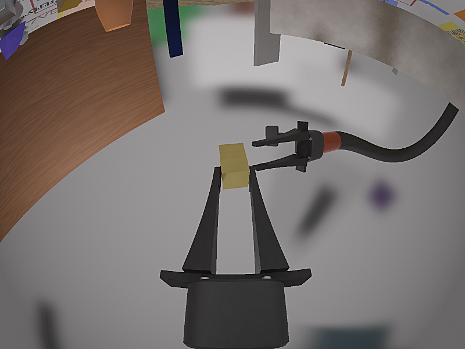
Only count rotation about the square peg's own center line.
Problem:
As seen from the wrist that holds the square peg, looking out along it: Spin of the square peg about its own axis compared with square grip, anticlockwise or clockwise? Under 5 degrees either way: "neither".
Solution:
neither
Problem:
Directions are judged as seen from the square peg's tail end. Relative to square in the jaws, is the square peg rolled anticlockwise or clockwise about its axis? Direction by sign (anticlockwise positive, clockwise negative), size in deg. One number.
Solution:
-1
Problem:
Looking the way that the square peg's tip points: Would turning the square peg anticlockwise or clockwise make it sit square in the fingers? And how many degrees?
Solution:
anticlockwise, 1 degree
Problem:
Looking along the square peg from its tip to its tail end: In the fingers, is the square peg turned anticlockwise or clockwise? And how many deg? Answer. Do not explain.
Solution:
anticlockwise, 1 degree
